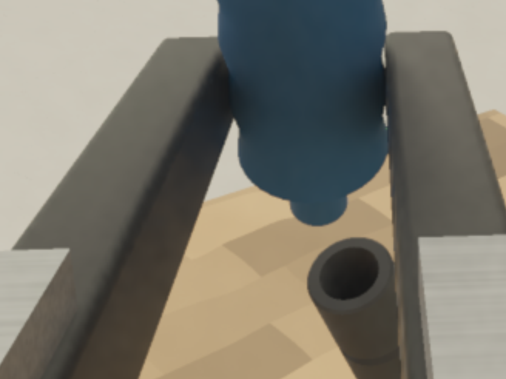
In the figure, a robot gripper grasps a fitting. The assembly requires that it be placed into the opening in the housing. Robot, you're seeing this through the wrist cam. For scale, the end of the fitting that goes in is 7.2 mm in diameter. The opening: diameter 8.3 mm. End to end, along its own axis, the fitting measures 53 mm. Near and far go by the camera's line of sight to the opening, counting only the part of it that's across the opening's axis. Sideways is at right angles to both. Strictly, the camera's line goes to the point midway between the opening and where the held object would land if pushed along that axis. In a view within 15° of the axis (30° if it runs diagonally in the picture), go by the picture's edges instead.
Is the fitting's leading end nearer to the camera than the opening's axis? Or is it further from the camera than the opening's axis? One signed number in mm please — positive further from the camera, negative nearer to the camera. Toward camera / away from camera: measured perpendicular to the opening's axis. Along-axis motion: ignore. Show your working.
Tip at [318, 204], opening at [349, 273]
Gap along the axis ≈ 13.2 mm
Pushed straight in, it lands at [347, 262]
Its miss has a component of 9.8 px further from the camera
Scale that way ≈ 6.02 px/mm
Offset = 9.8 / 6.02 = 1.6 mm
Answer: 1.6
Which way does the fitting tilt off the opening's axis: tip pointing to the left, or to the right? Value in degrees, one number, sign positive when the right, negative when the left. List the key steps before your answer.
Tip at [318, 204]
30 mm back along its center line: [302, 23]
If it were straight, that would be at [235, 34]
The difference has a component of 64.8 px to the right
At about 9.64 px/mm, that's 64.8 / 9.64 = 6.7 mm
Its rear end leans asin(6.7 / 30) = 13° that way, so its tip points to the left
Answer: -13
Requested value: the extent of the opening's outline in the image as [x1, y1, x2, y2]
[319, 246, 379, 300]
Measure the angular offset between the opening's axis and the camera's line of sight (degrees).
37
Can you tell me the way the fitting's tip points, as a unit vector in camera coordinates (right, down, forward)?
[0.00, 0.72, 0.70]
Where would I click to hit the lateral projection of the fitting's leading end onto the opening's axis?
[320, 215]
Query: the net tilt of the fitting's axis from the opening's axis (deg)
14
